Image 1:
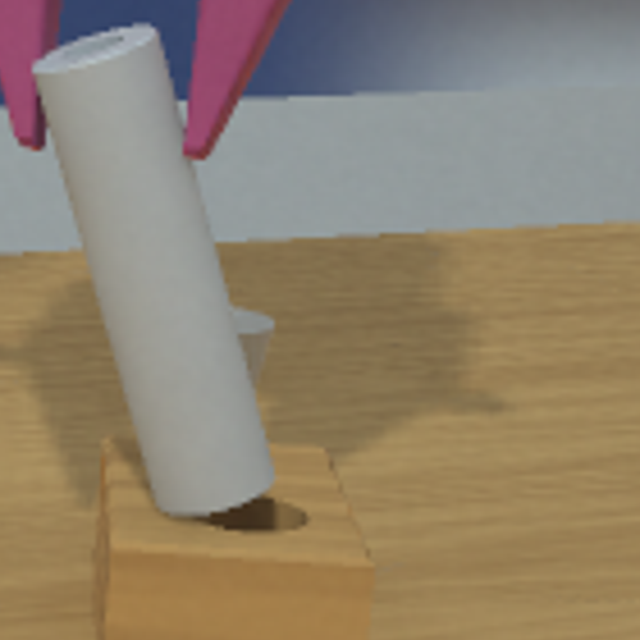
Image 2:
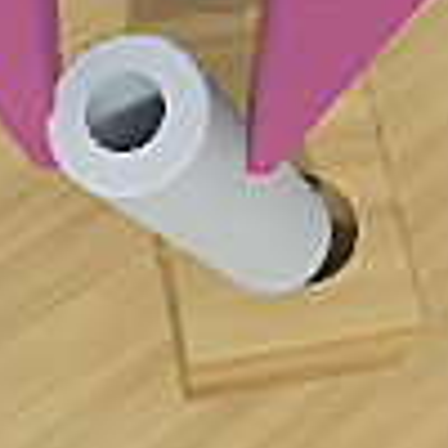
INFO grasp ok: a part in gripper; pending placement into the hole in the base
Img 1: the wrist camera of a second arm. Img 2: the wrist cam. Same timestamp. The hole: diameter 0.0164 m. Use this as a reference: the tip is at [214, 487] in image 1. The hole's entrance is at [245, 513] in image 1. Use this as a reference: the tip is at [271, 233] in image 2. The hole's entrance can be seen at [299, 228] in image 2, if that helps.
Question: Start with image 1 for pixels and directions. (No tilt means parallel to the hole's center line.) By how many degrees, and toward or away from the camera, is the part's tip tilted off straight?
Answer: 7 degrees, away from the camera.
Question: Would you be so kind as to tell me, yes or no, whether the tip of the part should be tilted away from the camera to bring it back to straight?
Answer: No
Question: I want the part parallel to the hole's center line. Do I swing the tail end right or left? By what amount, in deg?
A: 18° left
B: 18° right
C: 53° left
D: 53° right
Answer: B
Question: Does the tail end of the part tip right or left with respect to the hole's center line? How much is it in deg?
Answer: 18° left
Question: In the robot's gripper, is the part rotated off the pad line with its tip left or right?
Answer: Right
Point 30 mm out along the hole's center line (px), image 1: [266, 299]
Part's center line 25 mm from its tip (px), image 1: [168, 319]
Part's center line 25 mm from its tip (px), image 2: [225, 195]
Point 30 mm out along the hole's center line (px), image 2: [325, 144]
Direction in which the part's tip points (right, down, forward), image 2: [0.27, 0.16, 0.95]
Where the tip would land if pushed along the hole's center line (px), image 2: [269, 242]
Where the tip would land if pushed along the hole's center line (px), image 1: [212, 513]
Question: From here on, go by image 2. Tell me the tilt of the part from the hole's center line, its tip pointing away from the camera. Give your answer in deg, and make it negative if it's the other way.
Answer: 13
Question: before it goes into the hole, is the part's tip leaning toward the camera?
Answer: no
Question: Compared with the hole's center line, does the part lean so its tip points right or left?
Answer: Right
